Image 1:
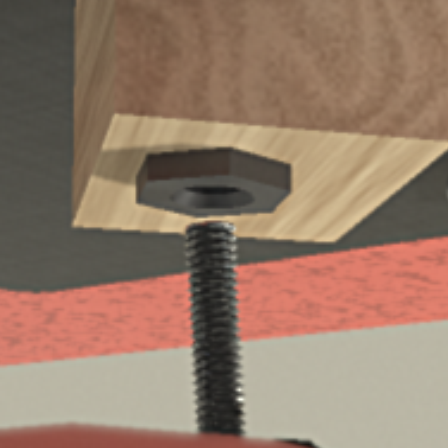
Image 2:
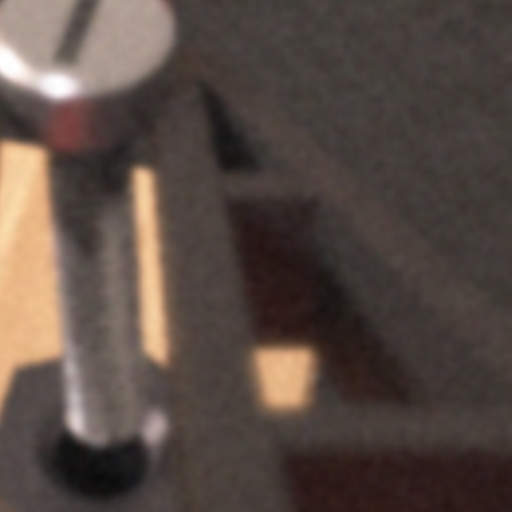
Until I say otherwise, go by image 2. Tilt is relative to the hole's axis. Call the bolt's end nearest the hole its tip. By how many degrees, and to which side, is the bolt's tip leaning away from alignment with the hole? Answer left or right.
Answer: 3 degrees, right

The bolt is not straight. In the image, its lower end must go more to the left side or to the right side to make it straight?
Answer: left

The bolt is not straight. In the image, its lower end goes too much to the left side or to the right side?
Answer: right
